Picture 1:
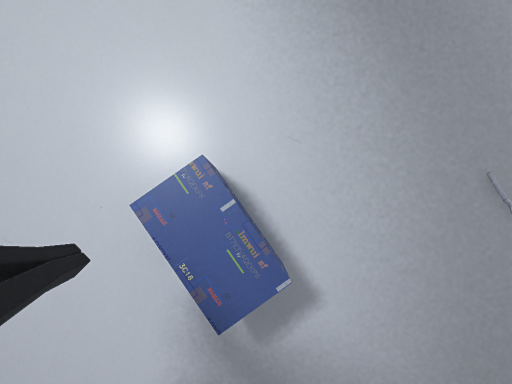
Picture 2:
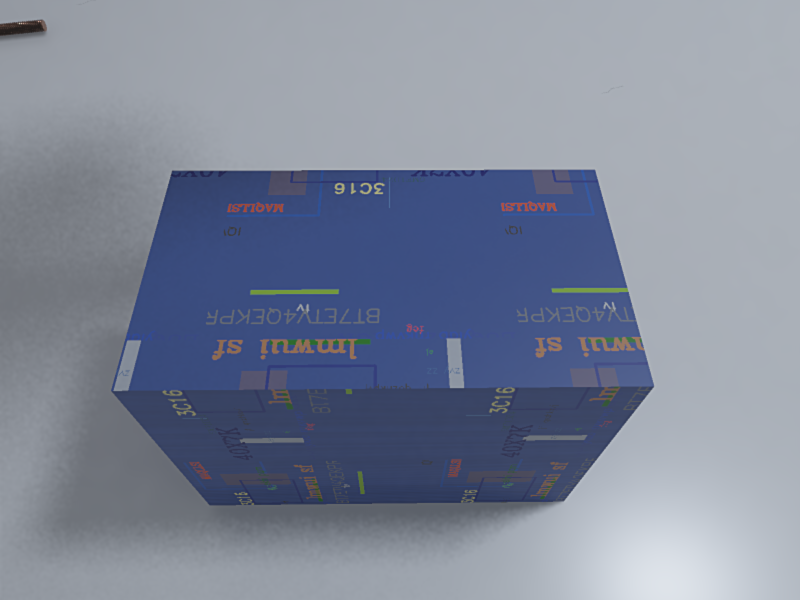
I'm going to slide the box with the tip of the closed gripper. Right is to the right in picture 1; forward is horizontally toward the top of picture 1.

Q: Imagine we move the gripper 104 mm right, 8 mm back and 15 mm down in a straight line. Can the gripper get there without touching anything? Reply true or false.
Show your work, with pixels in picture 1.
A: Path of the gripper's tip: [73, 260] to [271, 270]
Height above the table: 132 mm to 117 mm
Nothing is in the way.
Answer: true
